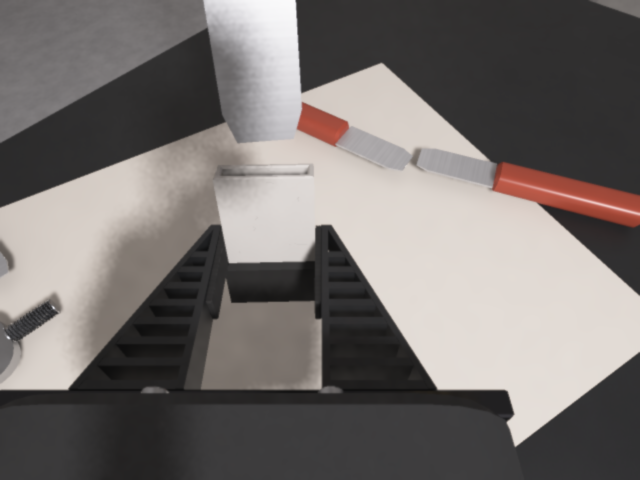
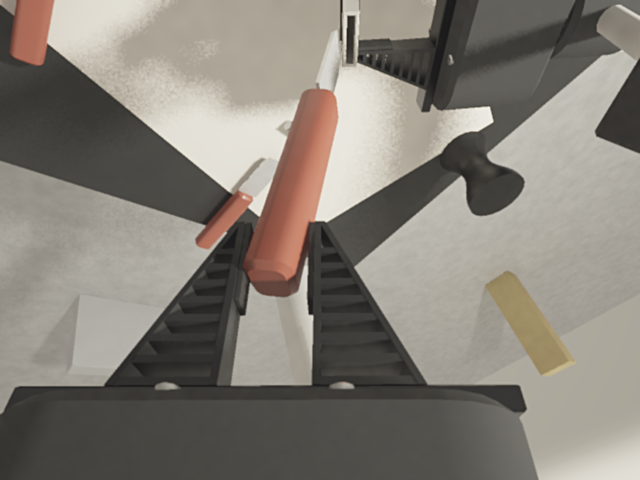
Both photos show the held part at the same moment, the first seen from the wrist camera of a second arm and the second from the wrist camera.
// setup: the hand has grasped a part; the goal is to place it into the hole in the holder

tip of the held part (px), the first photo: [265, 140]
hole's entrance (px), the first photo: [264, 170]
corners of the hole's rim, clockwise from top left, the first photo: [222, 167], [307, 165], [307, 173], [219, 175]
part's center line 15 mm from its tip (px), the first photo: [259, 83]
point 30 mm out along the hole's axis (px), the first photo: [252, 52]
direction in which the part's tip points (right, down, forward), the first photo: [0.04, 0.85, 0.53]
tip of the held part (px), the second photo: [337, 46]
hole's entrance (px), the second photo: [350, 41]
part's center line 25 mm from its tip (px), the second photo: [329, 74]
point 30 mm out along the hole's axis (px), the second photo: [350, 73]
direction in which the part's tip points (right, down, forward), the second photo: [0.17, -0.78, 0.60]
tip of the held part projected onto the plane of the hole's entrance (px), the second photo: [337, 40]
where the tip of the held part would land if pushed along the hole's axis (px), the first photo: [267, 159]
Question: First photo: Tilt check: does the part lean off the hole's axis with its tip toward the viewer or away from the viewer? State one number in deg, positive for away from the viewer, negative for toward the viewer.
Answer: -8
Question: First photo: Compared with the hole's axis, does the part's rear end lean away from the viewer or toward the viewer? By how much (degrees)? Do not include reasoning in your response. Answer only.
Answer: away, 8 degrees
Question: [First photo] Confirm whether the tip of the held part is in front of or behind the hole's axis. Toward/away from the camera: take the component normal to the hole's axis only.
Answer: behind
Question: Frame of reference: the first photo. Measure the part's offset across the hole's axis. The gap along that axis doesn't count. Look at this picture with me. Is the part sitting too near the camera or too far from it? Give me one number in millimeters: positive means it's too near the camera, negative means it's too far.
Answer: -5.9 mm
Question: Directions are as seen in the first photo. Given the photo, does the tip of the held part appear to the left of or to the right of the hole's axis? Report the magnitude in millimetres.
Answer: right, 1.1 mm
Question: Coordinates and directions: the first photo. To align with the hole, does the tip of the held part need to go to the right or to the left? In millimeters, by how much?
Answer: left, 1.1 mm
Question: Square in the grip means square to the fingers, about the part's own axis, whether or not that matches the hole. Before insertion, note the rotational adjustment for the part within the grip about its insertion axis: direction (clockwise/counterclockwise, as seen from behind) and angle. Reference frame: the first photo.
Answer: Clockwise, 6°
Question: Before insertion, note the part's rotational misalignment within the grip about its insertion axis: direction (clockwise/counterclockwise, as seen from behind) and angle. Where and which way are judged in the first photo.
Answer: Counterclockwise, 6°
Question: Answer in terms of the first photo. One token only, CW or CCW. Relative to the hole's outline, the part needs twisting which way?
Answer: CW
